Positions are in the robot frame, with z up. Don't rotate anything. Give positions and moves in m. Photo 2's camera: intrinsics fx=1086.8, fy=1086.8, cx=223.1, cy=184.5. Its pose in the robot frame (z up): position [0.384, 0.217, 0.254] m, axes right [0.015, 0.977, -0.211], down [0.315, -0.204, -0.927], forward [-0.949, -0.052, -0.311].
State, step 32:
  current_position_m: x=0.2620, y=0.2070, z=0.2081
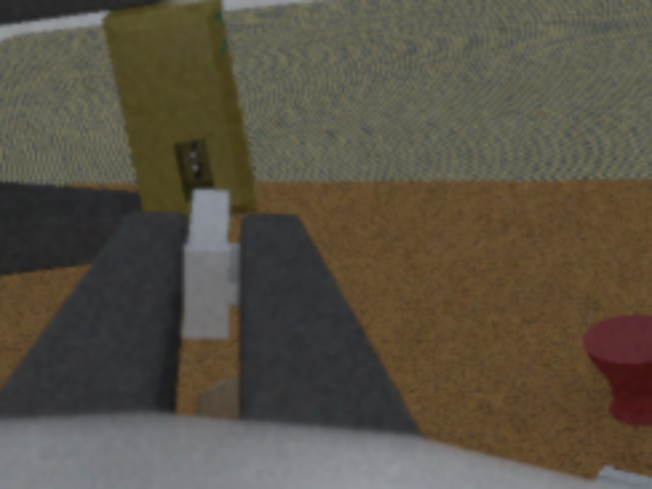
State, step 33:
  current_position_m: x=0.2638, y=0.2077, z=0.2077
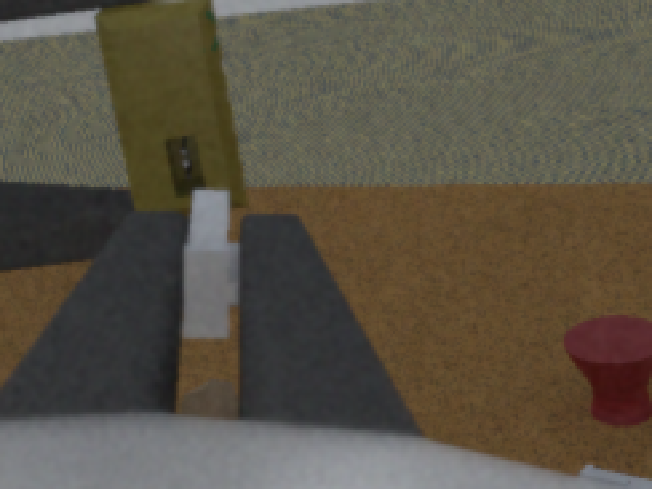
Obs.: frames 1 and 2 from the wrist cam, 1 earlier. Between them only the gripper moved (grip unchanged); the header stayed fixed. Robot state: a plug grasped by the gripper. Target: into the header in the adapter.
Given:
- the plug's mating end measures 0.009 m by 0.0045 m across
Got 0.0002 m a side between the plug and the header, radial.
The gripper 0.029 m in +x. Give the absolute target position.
x=0.2928, y=0.2077, z=0.2077
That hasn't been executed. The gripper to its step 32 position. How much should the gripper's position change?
x=-0.0018, y=-0.0007, z=0.0004
